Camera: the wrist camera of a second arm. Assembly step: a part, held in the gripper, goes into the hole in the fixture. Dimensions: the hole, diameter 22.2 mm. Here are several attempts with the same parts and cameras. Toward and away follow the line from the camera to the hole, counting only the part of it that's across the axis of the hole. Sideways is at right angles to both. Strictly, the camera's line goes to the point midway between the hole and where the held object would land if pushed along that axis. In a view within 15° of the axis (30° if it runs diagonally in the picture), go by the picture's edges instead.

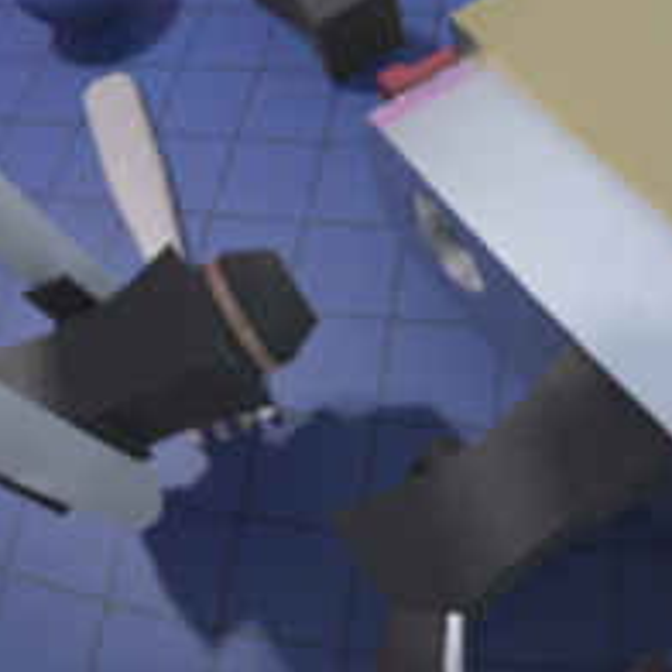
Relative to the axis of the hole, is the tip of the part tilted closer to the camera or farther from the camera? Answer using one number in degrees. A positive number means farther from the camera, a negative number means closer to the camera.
-6

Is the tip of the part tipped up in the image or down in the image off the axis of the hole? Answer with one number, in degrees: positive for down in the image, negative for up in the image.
1

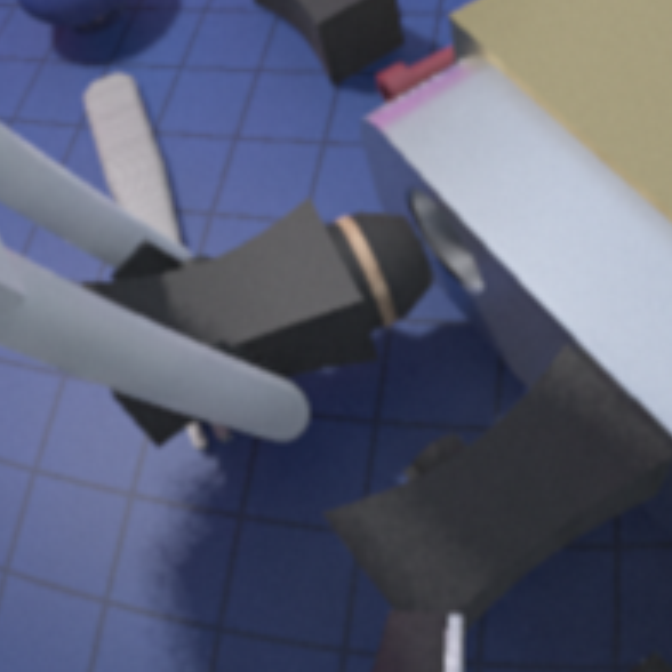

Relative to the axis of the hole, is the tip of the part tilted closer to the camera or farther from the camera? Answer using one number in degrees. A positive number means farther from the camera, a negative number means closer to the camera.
-2

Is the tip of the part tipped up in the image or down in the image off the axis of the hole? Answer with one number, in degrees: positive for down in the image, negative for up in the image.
9

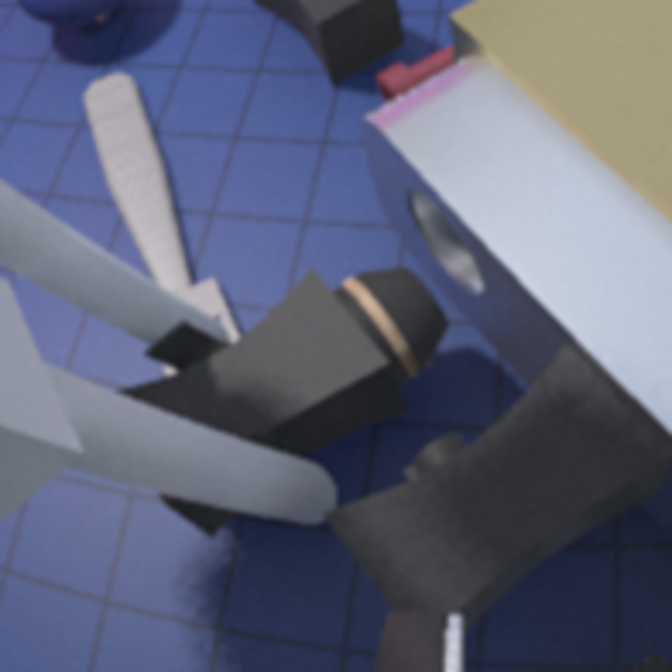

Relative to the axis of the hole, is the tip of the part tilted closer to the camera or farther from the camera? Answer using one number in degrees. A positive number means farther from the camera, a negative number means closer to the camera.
1

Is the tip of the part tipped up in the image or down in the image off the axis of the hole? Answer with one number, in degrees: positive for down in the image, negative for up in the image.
-1

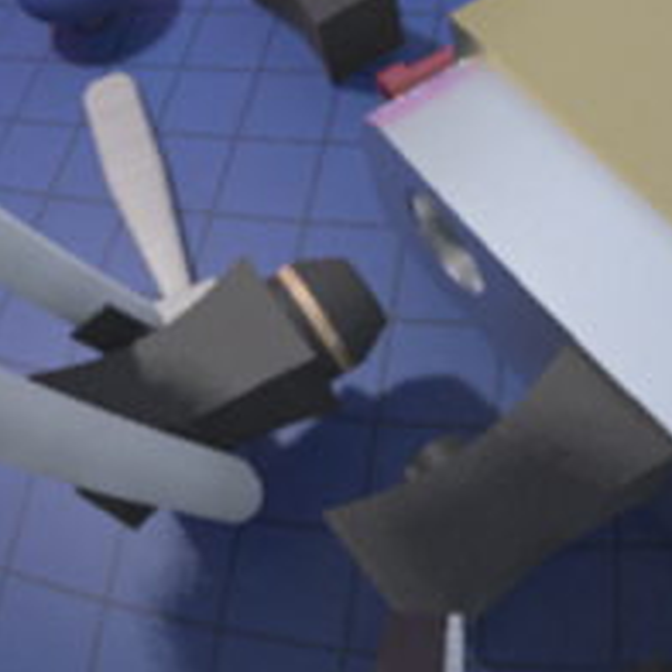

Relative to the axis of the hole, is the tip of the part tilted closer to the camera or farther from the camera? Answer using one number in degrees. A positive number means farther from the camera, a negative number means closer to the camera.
0

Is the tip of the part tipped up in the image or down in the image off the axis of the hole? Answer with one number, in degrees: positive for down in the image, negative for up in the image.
0

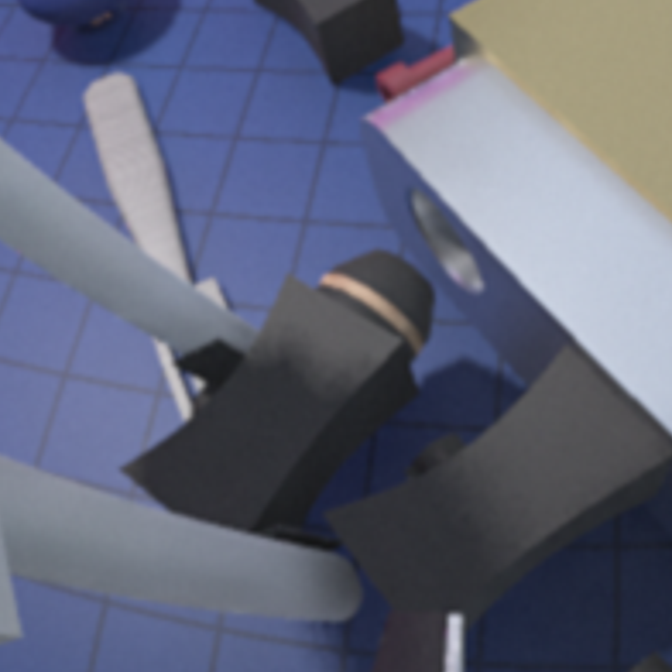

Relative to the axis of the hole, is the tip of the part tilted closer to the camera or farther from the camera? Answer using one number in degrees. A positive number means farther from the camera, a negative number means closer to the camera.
11

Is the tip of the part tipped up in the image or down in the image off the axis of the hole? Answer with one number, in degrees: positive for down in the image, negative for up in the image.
-18

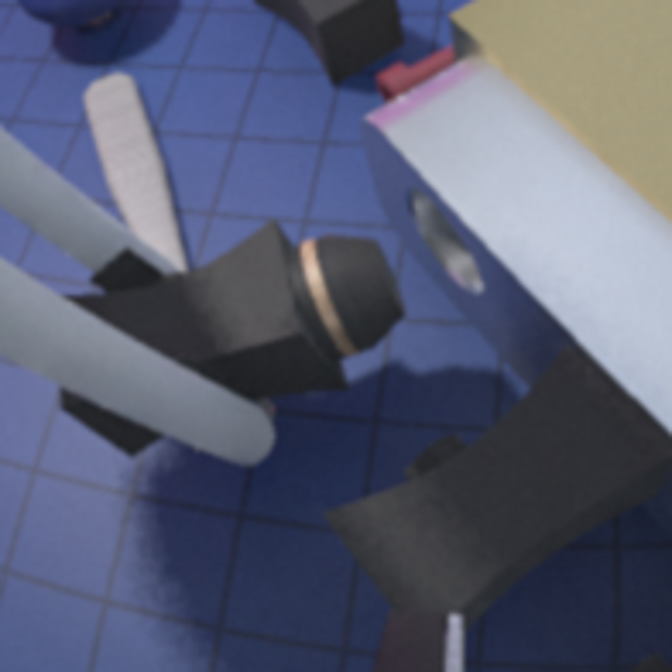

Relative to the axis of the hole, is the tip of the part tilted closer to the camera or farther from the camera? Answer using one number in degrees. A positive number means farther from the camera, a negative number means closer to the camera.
-16

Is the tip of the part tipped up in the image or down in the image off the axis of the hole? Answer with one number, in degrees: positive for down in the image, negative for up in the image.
11

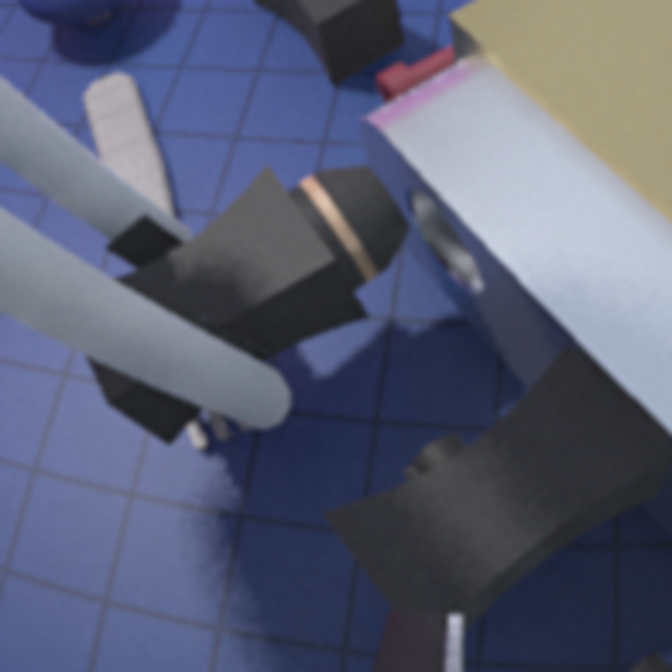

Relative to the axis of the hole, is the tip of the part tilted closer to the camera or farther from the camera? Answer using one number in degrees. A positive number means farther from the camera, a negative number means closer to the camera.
-5

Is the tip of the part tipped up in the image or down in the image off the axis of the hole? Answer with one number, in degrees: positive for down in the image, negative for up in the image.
-2
